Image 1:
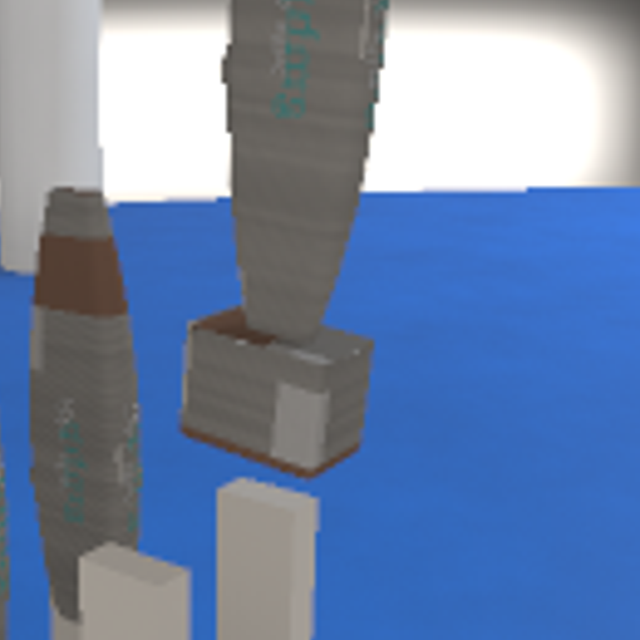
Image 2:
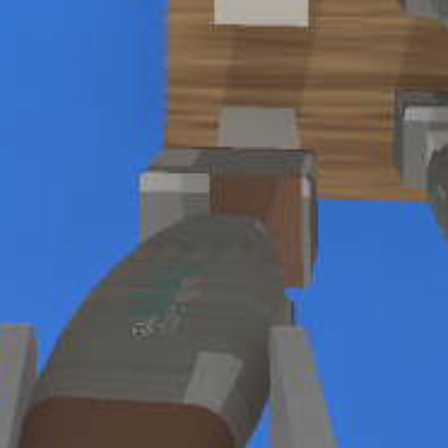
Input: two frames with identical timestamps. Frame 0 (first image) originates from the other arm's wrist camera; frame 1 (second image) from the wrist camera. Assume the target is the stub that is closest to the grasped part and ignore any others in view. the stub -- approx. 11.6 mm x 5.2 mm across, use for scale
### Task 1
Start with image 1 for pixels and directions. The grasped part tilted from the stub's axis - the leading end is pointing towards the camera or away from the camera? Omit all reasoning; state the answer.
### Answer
away

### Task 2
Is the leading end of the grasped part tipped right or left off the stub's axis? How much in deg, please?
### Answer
4.6 degrees left

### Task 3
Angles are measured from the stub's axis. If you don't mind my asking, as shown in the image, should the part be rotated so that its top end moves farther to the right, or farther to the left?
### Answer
Its top end should move 4.6° farther to the left.

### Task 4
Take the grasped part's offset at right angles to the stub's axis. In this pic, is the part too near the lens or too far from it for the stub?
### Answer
Too near

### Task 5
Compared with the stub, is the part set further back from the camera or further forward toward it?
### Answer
Further forward

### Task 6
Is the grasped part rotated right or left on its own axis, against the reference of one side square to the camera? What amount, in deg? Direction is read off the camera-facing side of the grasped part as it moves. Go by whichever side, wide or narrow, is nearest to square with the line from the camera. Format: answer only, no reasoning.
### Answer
30.8 degrees left
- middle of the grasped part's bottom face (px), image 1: [269, 442]
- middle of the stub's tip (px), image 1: [266, 493]
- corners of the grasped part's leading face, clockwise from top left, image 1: [176, 434], [234, 407], [362, 450], [309, 483]
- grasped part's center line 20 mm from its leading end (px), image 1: [285, 279]
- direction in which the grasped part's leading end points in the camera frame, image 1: [-0.04, 0.93, 0.36]
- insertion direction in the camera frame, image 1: [0.03, 0.96, 0.29]
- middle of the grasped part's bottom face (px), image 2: [238, 198]
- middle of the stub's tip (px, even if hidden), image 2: [258, 207]
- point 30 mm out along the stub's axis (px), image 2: [259, 285]
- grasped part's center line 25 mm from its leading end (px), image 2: [210, 260]
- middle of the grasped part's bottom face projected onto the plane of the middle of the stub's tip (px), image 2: [239, 180]
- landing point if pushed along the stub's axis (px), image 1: [268, 506]

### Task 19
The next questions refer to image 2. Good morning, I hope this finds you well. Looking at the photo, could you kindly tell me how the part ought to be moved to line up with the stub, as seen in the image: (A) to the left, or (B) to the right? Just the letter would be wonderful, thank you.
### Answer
B

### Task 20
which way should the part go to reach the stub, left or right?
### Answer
right

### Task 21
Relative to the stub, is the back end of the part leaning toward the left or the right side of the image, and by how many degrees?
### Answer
Toward the left side, 5.8 degrees

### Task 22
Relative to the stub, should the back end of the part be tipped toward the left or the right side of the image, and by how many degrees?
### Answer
Toward the right side, 5.8 degrees
